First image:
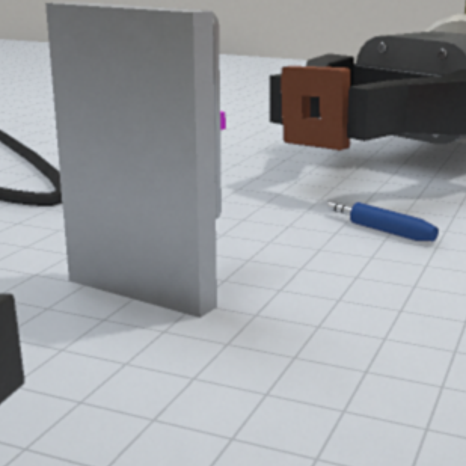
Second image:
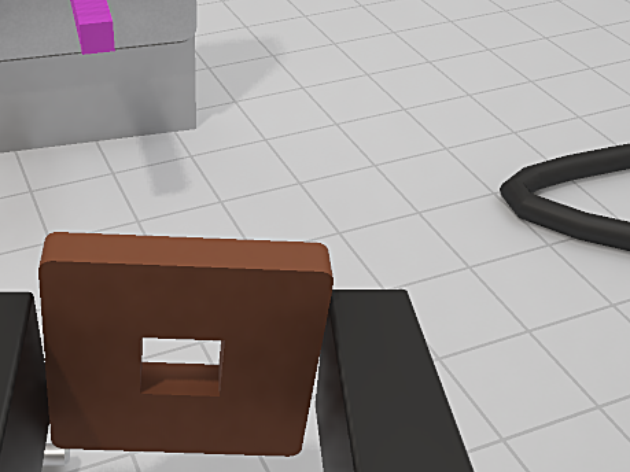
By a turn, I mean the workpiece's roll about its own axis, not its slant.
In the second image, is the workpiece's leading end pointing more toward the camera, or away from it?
Away
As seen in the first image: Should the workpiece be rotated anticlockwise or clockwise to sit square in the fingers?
Clockwise
